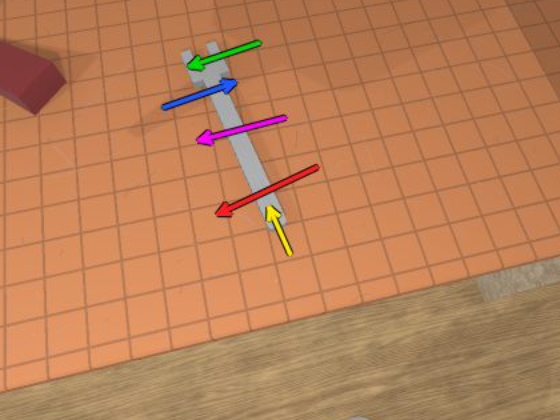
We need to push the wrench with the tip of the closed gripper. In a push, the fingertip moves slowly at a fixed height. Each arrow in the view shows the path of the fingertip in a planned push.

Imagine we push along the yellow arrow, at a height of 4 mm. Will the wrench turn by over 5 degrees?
No.

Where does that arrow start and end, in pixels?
From (290, 253) to (269, 207)
